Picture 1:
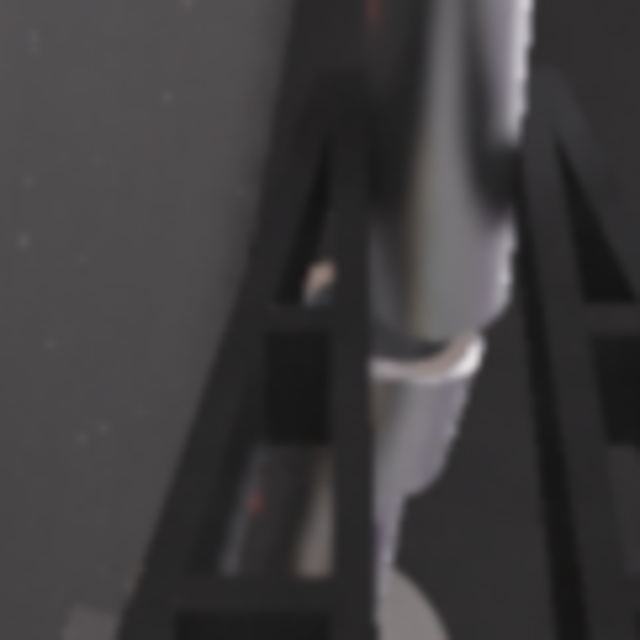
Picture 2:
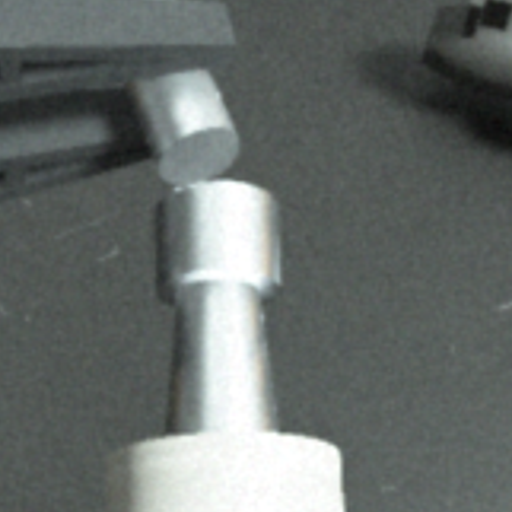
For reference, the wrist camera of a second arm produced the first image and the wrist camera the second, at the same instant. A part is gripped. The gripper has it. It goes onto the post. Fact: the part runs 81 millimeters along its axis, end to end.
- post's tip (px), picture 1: (435, 284)
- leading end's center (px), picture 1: (381, 318)
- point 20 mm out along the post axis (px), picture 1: (428, 437)
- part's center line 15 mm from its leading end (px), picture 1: (338, 464)
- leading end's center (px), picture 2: (216, 207)
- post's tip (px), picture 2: (199, 157)
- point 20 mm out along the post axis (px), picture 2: (252, 281)
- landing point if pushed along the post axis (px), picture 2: (202, 176)
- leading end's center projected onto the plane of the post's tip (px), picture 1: (381, 275)

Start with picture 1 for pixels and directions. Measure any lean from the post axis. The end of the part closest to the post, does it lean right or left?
It leans right.

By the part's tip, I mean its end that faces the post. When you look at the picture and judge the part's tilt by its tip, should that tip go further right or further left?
The tip should go further left.

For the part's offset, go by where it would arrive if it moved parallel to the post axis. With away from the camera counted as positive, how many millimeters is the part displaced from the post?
0.7 mm

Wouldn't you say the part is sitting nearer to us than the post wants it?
No

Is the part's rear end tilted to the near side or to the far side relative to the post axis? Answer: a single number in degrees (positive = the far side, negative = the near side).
-17

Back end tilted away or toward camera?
toward

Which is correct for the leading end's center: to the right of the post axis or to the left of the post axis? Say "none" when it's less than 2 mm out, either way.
left

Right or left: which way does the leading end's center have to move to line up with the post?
right
